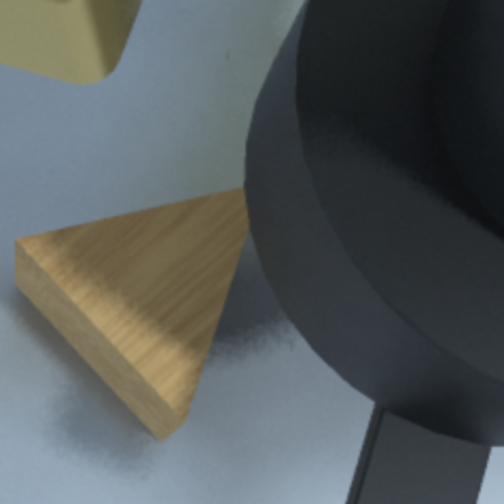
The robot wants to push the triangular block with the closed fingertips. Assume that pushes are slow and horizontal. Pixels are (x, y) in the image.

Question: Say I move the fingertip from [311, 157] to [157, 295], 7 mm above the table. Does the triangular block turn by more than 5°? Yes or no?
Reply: No
